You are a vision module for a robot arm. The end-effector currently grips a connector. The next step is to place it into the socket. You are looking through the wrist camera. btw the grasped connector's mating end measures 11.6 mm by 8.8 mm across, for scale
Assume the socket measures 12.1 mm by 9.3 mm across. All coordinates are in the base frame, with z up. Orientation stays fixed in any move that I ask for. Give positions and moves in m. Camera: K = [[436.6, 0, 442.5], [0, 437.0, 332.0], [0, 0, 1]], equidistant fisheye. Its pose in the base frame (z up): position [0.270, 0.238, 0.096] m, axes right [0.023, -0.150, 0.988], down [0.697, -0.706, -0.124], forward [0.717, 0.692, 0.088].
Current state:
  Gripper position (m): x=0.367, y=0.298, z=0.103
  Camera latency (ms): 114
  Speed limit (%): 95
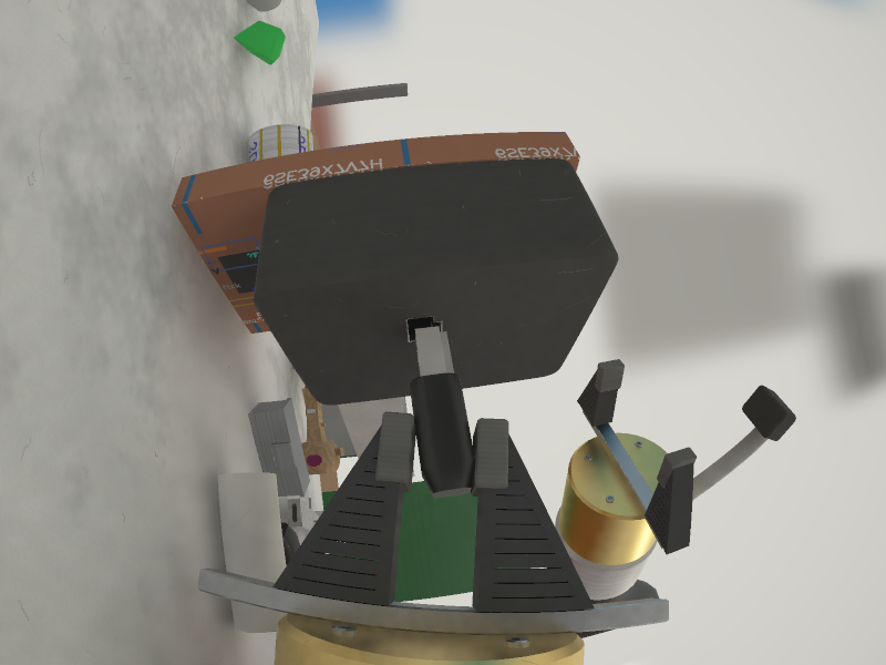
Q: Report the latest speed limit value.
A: 95%
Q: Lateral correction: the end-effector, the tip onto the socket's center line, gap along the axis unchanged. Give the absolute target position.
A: x=0.366, y=0.298, z=0.102
